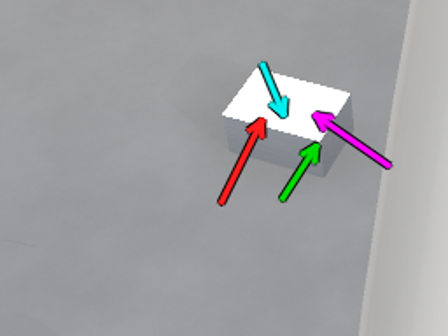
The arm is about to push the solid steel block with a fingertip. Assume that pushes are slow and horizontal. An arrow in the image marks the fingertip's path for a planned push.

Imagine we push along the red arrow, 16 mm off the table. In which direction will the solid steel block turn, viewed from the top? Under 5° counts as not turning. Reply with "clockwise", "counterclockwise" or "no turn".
clockwise
